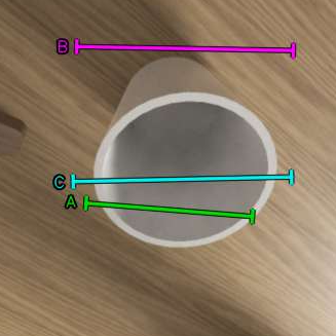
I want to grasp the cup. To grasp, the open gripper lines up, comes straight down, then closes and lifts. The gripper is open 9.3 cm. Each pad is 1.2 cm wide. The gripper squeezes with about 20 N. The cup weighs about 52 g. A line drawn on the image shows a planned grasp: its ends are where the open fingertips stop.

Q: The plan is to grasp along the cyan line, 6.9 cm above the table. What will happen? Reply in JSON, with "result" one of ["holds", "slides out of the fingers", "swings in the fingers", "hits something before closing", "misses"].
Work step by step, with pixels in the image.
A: Open fingertips: (73, 181) and (291, 176)
Way in: clear.
The fingers overlap it by 0.4 cm from their tips.
Width at the pads: 7.3 cm
Once gripped, the pads press on it head-on.
Weight: about 52 g
Center of mass: (177, 134), 0.3 cm horizontally from the middle of where it's gripped
The pads can hold that.
Answer: {"result": "holds"}
